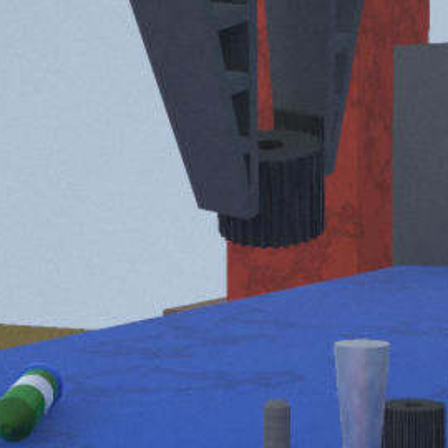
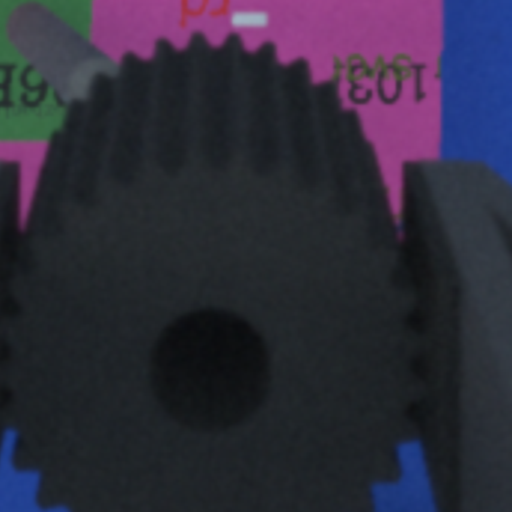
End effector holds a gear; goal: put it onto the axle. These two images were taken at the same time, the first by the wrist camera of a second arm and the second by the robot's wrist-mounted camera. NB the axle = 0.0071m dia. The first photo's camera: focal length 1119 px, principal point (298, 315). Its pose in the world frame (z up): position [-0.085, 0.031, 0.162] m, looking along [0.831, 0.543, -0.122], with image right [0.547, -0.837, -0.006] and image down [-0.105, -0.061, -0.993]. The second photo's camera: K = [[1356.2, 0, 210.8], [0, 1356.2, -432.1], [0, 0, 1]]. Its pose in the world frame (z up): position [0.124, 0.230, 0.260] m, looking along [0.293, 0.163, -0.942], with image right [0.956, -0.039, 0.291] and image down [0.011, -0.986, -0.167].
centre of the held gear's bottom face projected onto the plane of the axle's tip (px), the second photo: (91, 92)
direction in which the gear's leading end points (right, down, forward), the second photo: [0.00, 0.00, 1.00]
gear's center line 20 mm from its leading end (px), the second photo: (210, 346)
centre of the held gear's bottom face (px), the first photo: (272, 228)
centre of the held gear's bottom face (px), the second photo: (210, 204)
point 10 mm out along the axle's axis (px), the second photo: (122, 111)
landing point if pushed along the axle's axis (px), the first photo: (273, 400)
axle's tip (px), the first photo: (276, 400)

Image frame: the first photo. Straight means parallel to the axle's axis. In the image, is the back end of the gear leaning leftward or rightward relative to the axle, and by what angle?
Leftward, 1.8°

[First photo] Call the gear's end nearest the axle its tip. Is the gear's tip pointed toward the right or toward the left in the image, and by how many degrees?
Toward the right, 1.8°
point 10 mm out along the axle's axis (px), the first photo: (276, 363)

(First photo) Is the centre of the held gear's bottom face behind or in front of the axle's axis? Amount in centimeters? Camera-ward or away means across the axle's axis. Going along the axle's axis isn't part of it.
in front, 0.09 cm

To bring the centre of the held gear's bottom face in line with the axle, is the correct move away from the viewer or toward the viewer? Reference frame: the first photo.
away
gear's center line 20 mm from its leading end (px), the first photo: (269, 154)
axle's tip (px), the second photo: (102, 92)
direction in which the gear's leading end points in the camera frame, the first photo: [0.03, 0.89, 0.45]

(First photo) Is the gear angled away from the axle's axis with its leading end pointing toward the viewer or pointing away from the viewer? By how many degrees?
away, 19.5 degrees

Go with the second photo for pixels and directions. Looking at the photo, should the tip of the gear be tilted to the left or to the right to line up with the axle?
To the left.
